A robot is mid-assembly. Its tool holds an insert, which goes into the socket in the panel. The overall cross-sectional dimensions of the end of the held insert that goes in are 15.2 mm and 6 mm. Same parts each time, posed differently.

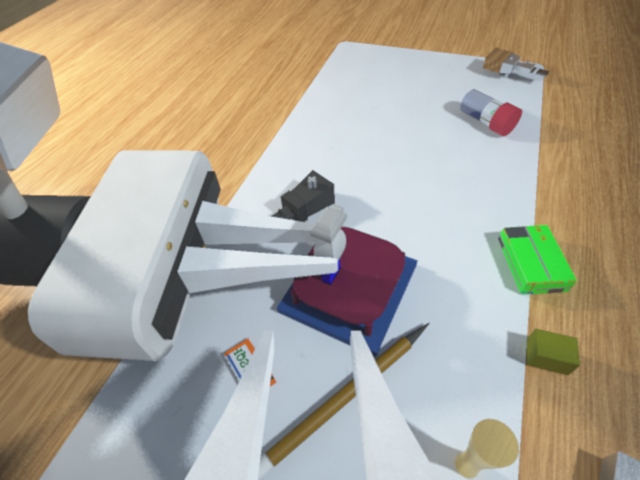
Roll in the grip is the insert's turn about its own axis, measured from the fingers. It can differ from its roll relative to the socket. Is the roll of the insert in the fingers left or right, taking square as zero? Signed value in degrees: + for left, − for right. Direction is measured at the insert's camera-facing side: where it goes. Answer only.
23
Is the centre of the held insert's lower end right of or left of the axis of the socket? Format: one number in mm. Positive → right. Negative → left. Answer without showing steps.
-0.1
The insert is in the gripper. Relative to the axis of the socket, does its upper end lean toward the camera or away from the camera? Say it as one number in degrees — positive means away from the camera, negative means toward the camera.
0
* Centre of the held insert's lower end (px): [331, 274]

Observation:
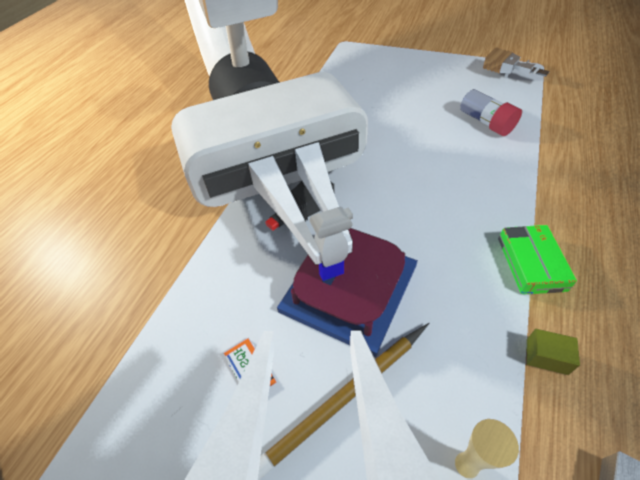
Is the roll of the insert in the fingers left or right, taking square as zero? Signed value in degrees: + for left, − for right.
0
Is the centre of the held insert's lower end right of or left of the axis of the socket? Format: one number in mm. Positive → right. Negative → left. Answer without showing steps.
0.1
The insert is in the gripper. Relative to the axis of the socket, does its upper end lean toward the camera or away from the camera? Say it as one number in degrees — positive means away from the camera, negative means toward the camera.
2
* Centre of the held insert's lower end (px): [331, 274]

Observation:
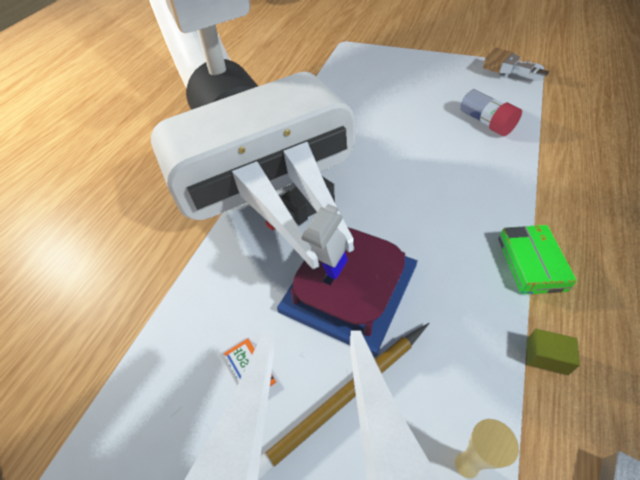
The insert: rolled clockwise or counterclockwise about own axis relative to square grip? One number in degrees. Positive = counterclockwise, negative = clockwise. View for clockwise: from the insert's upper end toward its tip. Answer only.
30
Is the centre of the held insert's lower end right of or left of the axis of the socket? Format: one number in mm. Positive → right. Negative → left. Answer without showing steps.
4.4
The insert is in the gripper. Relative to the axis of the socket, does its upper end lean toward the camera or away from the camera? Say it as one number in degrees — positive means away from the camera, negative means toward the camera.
-9
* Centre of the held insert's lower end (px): [337, 268]

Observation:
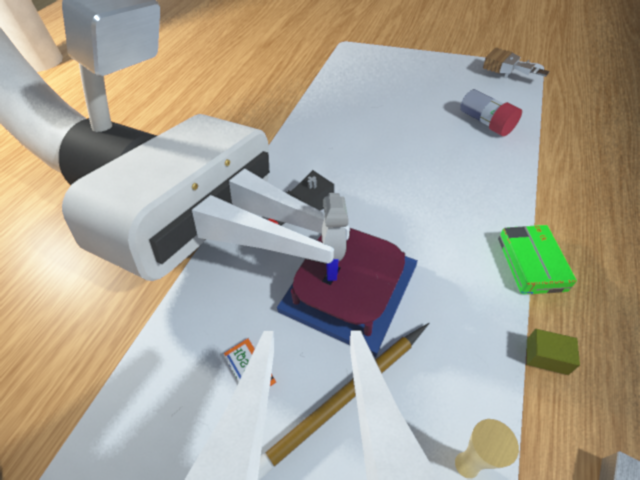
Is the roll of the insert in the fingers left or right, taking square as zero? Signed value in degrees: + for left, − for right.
-30
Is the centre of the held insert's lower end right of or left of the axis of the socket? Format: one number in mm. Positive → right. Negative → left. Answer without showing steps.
0.0
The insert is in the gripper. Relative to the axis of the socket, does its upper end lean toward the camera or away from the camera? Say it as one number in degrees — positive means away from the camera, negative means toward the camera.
10
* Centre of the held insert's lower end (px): [331, 272]

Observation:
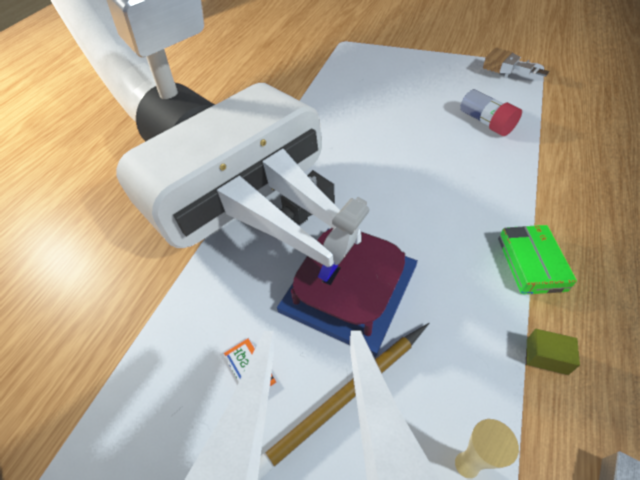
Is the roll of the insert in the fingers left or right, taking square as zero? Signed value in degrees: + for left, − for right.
-17
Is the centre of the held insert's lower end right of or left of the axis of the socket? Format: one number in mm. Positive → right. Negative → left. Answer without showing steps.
-2.6
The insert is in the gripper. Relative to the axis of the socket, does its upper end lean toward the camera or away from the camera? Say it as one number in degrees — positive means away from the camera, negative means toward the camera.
4
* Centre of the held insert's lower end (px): [327, 272]
